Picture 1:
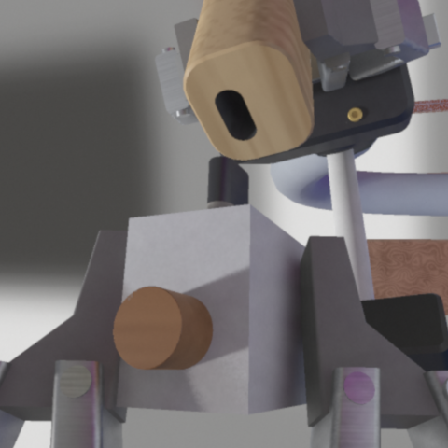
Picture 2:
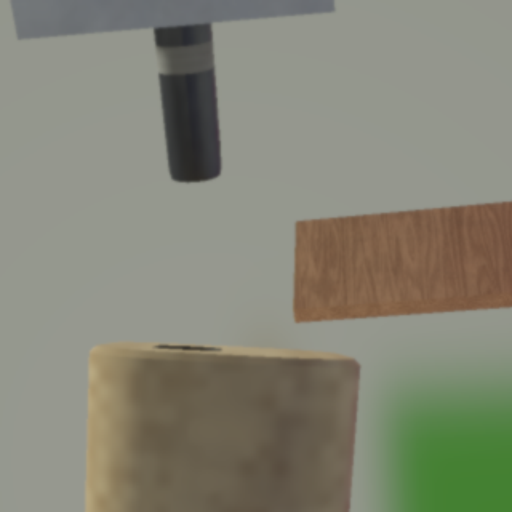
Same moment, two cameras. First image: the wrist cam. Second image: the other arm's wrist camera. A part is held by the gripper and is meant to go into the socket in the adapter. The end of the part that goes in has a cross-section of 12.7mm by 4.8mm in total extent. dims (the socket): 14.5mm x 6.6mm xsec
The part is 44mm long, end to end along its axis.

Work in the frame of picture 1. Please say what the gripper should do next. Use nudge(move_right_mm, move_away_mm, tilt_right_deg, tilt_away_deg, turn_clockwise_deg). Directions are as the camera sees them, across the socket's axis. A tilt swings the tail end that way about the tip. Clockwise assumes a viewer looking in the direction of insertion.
nudge(0.1, 0.2, -5, -26, 1)
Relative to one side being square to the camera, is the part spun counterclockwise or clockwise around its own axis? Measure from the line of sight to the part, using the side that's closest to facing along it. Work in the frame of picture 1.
counterclockwise
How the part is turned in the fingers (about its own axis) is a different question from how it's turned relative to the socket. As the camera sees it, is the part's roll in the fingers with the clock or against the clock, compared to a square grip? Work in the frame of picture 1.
against the clock
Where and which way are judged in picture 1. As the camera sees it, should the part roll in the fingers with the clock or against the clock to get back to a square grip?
with the clock
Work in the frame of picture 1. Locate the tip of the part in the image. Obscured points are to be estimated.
[229, 167]
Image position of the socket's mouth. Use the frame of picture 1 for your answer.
[236, 116]
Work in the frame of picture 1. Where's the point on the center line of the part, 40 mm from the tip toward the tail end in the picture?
[224, 379]
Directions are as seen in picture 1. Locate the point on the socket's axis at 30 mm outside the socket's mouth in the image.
[224, 214]
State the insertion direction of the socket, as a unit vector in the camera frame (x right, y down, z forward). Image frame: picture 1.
[0.08, -0.72, 0.69]
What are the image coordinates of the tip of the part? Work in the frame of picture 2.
[196, 164]
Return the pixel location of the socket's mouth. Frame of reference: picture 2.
[188, 347]
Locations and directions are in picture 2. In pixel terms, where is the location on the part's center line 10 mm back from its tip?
[186, 49]
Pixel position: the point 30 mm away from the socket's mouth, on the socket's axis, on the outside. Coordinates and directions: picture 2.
[202, 22]
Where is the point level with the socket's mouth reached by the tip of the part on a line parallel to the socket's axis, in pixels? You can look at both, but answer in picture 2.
[188, 347]
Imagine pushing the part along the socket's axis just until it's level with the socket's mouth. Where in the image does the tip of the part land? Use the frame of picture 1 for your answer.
[235, 115]
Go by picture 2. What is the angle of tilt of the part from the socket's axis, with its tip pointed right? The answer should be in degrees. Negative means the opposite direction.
+7.8
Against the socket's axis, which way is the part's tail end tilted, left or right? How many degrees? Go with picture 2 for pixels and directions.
left, 7.8 degrees
